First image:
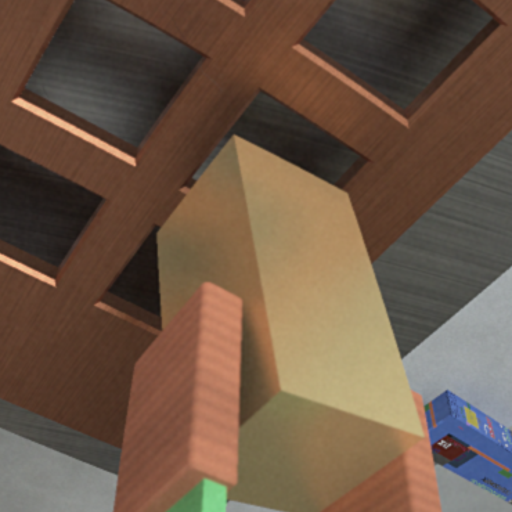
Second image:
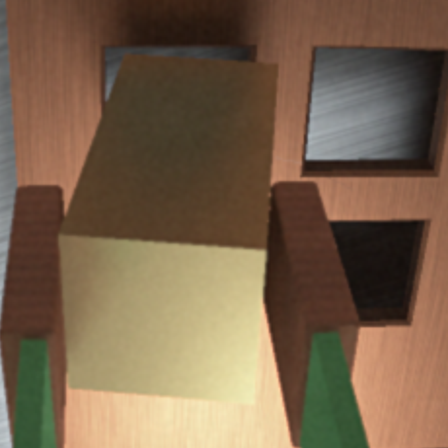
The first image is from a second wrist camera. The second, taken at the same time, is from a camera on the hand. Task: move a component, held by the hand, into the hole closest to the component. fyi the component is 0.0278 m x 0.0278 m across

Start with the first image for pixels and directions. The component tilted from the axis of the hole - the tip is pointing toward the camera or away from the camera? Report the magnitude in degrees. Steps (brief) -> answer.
If it were straight, the component would be seen about 35° from end-on
It's seen about 41° from end-on
Its tail end leans 41 - 35 = 6° away from the camera, so its tip points toward the camera
Answer: toward, 6 degrees

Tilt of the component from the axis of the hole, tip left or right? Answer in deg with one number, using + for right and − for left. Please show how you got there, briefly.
Tip at (251, 212)
50 mm back along its center line: (290, 417)
If it were straight, that would be at (248, 400)
The difference has a component of 42.4 px right
At about 6.43 px/mm, that's 42.4 / 6.43 = 6.6 mm
Its tail end leans asin(6.6 / 50) = 8° that way, so its tip points left
Answer: -8

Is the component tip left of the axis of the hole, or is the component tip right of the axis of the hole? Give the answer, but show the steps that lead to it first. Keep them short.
Tip at (251, 212), hole at (275, 175)
Gap along the axis ≈ 12.2 mm
Pushed straight in, it lands at (252, 180)
Its miss has a component of 23.3 px left
Scale that way ≈ 4.7 px/mm
Offset = 23.3 / 4.7 = 5.0 mm
Answer: left

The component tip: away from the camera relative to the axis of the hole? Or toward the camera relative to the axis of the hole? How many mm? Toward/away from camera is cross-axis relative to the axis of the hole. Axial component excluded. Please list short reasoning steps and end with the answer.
The first image: tip at (251, 212), hole at (275, 175)
The second image: tip at (199, 126), hole at (177, 114)
Let g be the gap along the axis, d the offset away from the first image's camera, and s the offset to the right in the first image
s ≈ -5.0 mm
In the first image it looks 7.4 mm out along the axis: 0.53 g + 0.85 d + 0.02 s = 7.4
In the second image it looks 2.7 mm out along the axis: 0.47 g - 0.77 d + 0.42 s = 2.7
Solving: g = 12.2 mm, d = 1.2 mm
Answer: away, 1.2 mm
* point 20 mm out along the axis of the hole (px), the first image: (277, 229)
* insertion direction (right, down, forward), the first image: [0.00, -0.75, 0.67]
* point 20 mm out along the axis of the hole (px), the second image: (183, 165)
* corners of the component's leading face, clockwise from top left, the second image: (124, 53), (278, 63), (268, 195), (125, 184)
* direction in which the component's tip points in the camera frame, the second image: [0.06, -0.58, 0.81]
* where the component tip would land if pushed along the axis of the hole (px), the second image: (194, 96)
